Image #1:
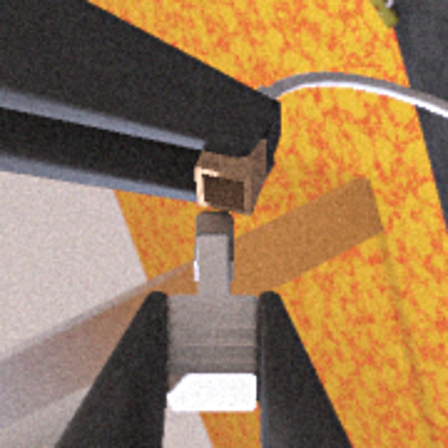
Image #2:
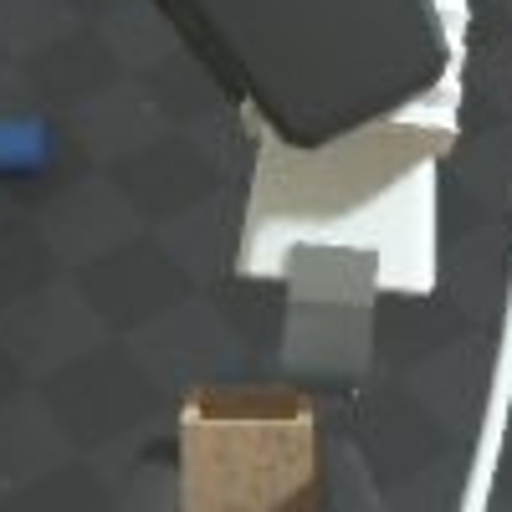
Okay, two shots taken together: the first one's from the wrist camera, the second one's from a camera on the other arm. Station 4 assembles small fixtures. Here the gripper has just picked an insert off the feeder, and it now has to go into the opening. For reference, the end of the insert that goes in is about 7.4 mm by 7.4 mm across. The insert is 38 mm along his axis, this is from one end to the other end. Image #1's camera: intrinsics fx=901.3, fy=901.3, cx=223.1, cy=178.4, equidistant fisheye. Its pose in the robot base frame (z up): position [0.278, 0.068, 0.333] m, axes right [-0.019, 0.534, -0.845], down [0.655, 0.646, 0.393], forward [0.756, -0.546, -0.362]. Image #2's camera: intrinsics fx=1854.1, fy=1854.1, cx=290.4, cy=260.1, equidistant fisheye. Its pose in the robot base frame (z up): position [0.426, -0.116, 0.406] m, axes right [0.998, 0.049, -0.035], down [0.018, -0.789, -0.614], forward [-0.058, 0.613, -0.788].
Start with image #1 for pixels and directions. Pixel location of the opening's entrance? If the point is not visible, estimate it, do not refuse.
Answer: (223, 192)
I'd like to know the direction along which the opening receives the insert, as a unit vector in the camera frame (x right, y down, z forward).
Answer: [0.30, -0.71, 0.63]
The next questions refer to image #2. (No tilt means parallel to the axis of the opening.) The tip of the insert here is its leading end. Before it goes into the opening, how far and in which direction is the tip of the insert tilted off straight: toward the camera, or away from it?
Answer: 17° toward the camera
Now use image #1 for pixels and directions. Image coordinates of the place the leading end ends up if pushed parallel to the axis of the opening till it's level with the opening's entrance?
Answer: (216, 211)
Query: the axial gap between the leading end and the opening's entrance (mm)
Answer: 1.3
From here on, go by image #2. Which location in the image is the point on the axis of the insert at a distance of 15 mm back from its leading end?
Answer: (339, 224)
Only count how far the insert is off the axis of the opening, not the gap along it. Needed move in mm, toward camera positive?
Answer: -1.7 mm
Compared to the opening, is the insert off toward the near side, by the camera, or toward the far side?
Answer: Toward the near side, 1.7 mm.
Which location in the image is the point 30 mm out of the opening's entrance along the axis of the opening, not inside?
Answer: (246, 64)
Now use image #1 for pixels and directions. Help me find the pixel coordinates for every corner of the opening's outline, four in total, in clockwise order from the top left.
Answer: (201, 173), (243, 182), (244, 210), (204, 201)
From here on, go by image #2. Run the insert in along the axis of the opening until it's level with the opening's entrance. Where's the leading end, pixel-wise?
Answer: (322, 410)
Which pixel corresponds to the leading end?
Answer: (322, 395)
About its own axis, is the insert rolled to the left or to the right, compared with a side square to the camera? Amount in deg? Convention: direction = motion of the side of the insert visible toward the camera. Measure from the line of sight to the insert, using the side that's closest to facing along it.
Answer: Hard to tell from this view: probably between 11° left and 17° right. I'd look again from closer, or from another side.
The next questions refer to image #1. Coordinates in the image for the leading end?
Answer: (214, 216)
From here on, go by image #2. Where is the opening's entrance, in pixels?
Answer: (248, 404)
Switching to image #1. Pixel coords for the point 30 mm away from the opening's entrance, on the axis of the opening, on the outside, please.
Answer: (172, 314)
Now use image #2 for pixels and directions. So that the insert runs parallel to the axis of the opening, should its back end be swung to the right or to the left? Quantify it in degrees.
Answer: 6° left
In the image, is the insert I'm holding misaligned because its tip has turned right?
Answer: No
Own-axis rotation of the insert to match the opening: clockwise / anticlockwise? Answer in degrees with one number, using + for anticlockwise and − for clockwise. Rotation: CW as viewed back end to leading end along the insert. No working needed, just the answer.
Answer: 2
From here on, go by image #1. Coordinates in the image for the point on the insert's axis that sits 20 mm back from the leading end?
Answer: (213, 304)
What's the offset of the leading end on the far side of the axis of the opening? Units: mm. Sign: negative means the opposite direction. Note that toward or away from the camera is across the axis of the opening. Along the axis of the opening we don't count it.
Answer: 6.7
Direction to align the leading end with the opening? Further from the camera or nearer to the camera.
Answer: nearer
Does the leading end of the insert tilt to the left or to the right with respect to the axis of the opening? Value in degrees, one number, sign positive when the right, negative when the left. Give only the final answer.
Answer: -18
